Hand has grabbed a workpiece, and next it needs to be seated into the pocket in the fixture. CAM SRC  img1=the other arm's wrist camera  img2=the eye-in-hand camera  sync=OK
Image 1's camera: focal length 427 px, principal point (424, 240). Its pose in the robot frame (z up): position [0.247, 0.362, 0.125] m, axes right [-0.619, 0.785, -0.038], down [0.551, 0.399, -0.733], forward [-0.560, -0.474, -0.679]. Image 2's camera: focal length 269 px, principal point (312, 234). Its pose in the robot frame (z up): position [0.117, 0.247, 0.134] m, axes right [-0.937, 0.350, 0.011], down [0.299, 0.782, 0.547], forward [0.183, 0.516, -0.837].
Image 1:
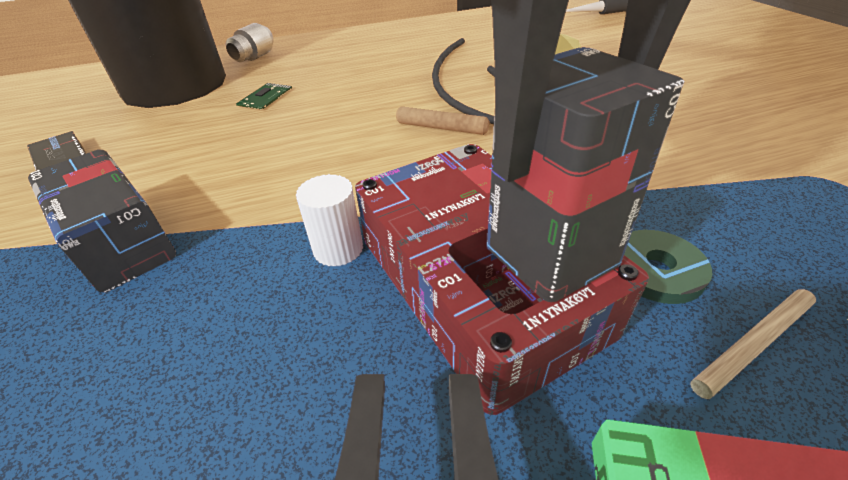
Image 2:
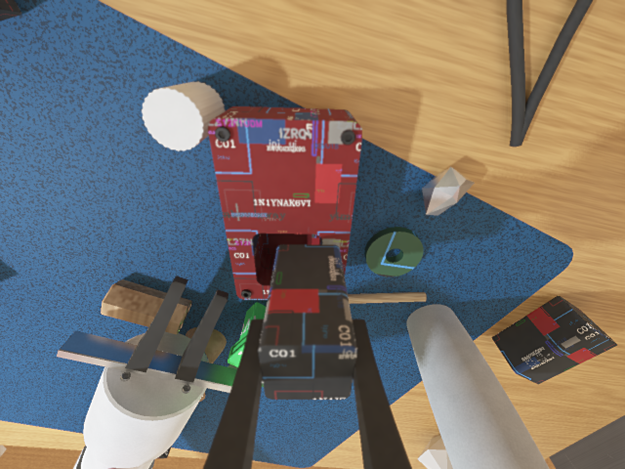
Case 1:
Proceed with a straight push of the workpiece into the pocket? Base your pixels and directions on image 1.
No. Move the workpiece 10.1 mm left and 4.8 mm toward the camera. Then guide it straight in.
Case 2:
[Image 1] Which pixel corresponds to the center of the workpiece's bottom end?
(551, 253)
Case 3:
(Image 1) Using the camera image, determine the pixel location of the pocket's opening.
(516, 259)
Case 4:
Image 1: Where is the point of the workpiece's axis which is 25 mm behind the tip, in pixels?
(564, 187)
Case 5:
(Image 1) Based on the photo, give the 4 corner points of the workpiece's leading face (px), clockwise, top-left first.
(483, 245), (553, 212), (625, 263), (549, 306)
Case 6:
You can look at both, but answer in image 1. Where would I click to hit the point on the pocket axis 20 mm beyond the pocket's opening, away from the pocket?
(524, 209)
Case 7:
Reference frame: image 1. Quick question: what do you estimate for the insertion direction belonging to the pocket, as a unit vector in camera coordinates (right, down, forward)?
[0.04, 0.73, 0.68]
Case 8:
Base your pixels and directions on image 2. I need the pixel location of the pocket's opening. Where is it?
(288, 261)
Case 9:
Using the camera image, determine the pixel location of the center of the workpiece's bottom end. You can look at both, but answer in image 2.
(308, 269)
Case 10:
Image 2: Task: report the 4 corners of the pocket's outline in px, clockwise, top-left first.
(251, 233), (323, 234), (319, 286), (257, 285)
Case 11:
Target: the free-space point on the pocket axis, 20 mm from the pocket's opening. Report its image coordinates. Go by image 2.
(285, 290)
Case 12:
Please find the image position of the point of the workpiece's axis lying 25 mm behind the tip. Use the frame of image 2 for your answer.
(308, 306)
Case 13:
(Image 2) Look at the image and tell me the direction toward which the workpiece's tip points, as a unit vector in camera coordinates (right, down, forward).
[-0.01, -0.52, 0.85]
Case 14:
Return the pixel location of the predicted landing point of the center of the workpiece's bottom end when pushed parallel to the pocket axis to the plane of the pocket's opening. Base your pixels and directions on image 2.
(308, 268)
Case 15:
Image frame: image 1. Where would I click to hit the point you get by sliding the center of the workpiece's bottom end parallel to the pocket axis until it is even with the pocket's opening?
(551, 255)
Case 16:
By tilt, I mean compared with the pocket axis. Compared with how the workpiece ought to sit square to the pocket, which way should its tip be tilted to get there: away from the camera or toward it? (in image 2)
Toward it
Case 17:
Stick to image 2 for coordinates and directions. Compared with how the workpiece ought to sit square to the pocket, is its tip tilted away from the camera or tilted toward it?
Away from the camera
